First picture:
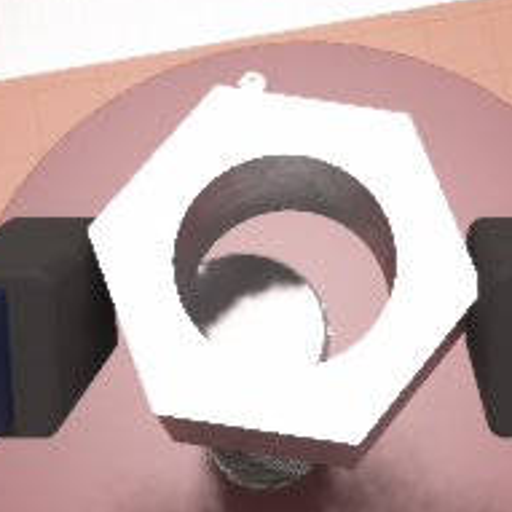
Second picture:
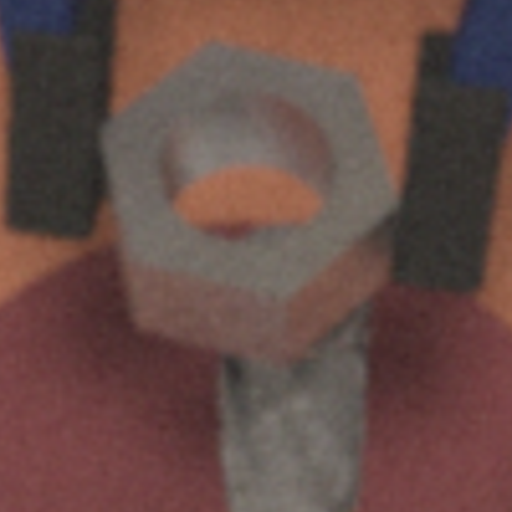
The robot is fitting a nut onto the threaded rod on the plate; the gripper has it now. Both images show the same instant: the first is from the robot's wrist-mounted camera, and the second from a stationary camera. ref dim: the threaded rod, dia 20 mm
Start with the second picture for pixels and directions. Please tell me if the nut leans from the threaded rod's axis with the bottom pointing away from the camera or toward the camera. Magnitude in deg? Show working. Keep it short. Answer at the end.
Bottom at (248, 237)
10 mm back along its center line: (247, 195)
If it were straight, that would be at (247, 196)
The difference has a component of 0.4 px away from the camera
At about 7.18 px/mm, that's 0.4 / 7.18 = 0.1 mm
Its rear end leans asin(0.1 / 10) = 1° that way, so its bottom points toward the camera
Answer: toward, 1°
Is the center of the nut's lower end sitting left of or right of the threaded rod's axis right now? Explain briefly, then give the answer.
Bottom at (248, 237), threaded rod at (293, 285)
Gap along the axis ≈ 11.2 mm
Pushed straight on, it lands at (249, 281)
Its miss has a component of 43.6 px left
Scale that way ≈ 7.89 px/mm
Offset = 43.6 / 7.89 = 5.5 mm
Answer: left
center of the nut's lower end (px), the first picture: (289, 305)
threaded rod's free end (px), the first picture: (242, 331)
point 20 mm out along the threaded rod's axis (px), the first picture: (230, 283)
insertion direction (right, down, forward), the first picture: [-0.03, 0.26, 0.97]
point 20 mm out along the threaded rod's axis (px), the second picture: (293, 205)
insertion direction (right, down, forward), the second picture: [0.06, 0.59, 0.80]
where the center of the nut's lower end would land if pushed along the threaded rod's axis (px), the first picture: (292, 330)
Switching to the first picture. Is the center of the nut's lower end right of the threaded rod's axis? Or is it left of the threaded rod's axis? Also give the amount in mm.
right, 5.6 mm
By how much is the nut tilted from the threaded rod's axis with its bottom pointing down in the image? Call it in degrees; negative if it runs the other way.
0
